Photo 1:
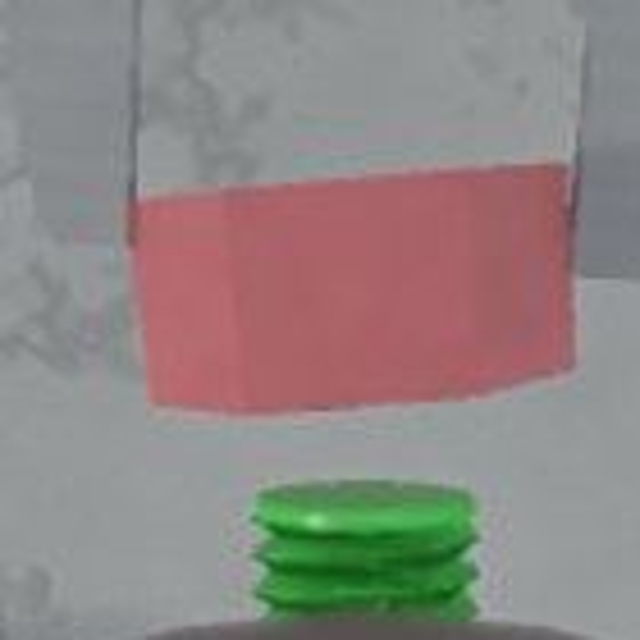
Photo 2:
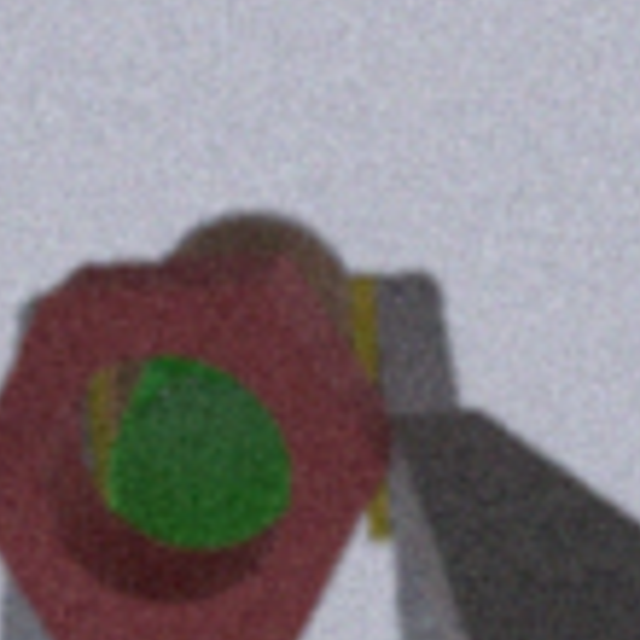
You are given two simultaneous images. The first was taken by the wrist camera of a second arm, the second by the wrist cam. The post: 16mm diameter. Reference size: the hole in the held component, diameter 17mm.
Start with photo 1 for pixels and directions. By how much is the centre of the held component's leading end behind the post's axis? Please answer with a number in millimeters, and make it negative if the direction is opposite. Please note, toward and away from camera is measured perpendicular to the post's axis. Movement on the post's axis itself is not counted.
5.4

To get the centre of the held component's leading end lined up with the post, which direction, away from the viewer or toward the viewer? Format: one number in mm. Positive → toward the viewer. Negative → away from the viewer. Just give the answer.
5.4

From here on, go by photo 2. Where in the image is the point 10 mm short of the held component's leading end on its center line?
(174, 466)

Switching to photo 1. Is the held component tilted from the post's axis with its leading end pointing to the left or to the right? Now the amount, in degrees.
Right, 4.8°

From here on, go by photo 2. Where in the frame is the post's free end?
(210, 483)

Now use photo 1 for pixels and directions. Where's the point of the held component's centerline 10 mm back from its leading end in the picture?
(350, 237)

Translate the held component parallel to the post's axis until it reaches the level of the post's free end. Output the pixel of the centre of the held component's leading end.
(363, 484)

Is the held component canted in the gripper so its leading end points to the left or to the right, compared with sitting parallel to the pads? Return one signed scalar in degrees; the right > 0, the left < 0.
8.3

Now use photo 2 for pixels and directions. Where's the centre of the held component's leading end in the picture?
(196, 431)

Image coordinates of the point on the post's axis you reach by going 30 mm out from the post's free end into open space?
(179, 602)

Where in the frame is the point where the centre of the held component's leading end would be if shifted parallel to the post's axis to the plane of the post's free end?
(202, 412)

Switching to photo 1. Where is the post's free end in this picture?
(365, 495)

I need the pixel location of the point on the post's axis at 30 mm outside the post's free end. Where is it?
(365, 10)

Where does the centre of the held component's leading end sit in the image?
(363, 389)
